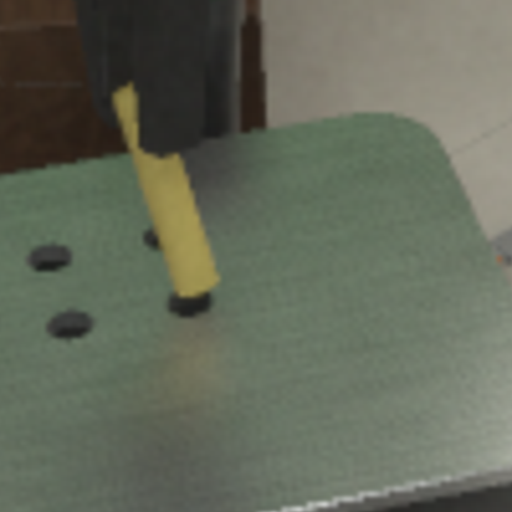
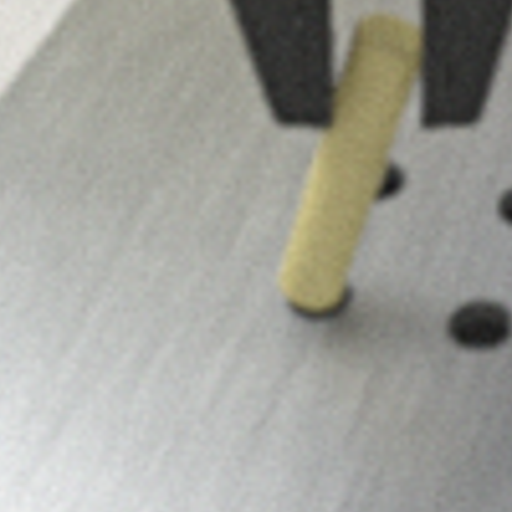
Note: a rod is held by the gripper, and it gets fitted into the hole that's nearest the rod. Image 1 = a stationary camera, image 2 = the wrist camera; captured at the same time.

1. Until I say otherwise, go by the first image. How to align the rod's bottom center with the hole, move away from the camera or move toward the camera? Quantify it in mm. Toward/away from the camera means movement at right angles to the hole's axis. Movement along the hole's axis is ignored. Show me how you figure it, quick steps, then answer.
The first image: bottom at [198, 288], hole at [189, 302]
The second image: bottom at [309, 287], hole at [319, 294]
Let g be the gap along the axis, d the offset away from the first image's camera, and s the offset to the right in the first image
s ≈ 1.6 mm
In the first image it looks 2.2 mm out along the axis: 0.81 g + 0.58 d = 2.2
In the second image it looks 0.9 mm out along the axis: 0.69 g - 0.46 d - 0.56 s = 0.9
Solving: g = 2.7 mm, d = 0.1 mm
=> 0.1 mm toward
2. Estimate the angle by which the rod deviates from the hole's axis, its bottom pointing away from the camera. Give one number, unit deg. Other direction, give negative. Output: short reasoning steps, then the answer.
If it were straight, the rod would be seen about 55° from end-on
It's seen about 73° from end-on
Its top leans 73 - 55 = 18° away from the camera, so its bottom points toward the camera
=> -18
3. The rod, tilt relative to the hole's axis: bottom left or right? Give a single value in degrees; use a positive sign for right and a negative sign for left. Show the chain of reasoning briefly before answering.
Bottom at [198, 288]
20 mm back along its center line: [162, 177]
If it were straight, that would be at [190, 187]
The difference has a component of 27.1 px left
At about 6.18 px/mm, that's 27.1 / 6.18 = 4.4 mm
Its top leans asin(4.4 / 20) = 13° that way, so its bottom points right
=> 13
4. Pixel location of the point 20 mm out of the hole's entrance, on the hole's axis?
[181, 202]
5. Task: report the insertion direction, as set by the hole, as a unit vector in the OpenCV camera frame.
[0.00, 0.88, 0.47]
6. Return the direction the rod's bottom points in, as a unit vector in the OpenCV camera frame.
[0.27, 0.94, 0.21]
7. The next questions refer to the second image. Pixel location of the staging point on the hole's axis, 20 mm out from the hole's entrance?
[292, 167]
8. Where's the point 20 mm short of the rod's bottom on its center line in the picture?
[352, 156]
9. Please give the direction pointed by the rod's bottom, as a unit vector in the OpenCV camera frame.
[-0.28, 0.66, 0.70]
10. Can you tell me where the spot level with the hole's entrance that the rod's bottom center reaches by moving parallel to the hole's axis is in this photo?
[312, 303]
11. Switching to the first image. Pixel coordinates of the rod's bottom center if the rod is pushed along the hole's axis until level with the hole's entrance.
[199, 301]
